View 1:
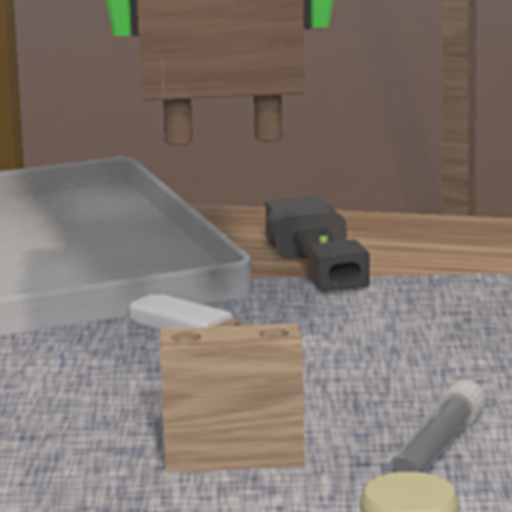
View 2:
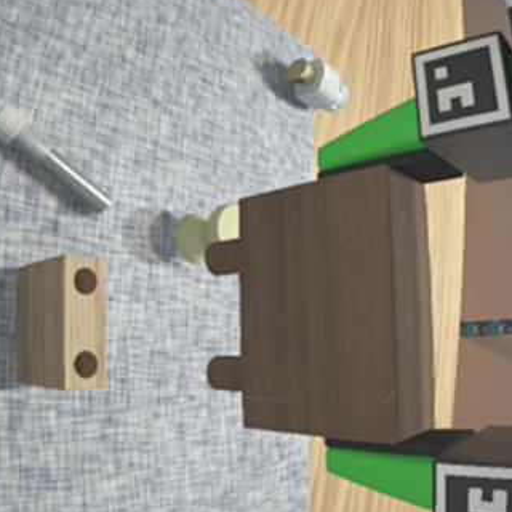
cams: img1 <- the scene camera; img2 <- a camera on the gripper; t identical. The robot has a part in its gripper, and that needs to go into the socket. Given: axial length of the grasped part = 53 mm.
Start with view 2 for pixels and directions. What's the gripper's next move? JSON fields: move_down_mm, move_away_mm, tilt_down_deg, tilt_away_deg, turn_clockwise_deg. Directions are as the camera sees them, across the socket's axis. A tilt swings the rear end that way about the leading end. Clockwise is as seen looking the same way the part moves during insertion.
{"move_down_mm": 0.0, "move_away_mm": 0.0, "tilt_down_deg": 0, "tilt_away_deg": 0, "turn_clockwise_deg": 0}
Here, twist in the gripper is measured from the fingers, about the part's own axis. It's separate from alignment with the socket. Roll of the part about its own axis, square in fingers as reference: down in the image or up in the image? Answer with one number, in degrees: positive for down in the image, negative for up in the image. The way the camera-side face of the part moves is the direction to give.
0.0
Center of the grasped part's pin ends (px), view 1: (223, 140)
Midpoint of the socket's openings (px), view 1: (230, 335)
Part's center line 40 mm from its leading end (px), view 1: (219, 14)
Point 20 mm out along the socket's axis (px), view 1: (228, 276)
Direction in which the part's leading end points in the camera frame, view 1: [0.04, 0.96, 0.28]
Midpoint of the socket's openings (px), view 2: (85, 322)
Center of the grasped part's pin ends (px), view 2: (215, 315)
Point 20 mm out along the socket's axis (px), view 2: (116, 321)
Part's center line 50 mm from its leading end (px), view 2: (400, 304)
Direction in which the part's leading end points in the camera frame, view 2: [-0.82, 0.08, 0.57]
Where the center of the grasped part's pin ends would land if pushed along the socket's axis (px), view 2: (85, 322)
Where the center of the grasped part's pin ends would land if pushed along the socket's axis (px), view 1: (230, 335)
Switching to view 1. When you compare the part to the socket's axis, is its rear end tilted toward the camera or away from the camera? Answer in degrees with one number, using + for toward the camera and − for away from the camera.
0.0
